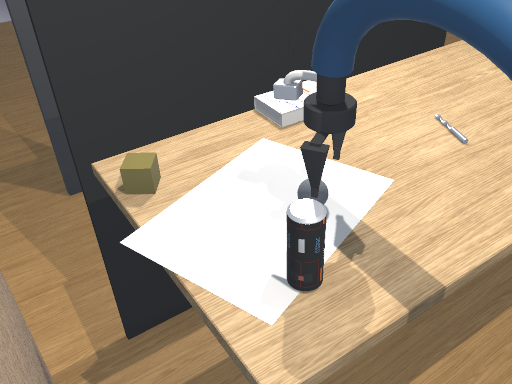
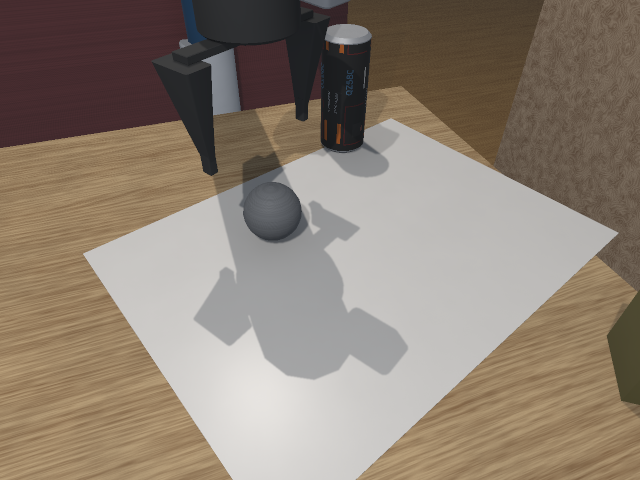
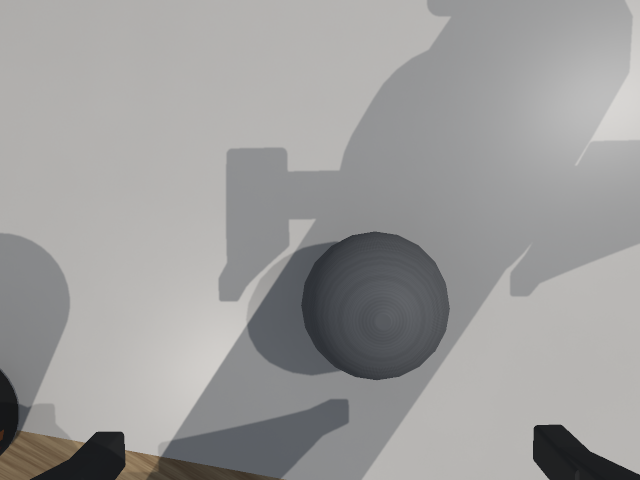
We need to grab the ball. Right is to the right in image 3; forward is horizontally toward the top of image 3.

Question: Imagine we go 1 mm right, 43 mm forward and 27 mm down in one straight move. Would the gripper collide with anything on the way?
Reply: No
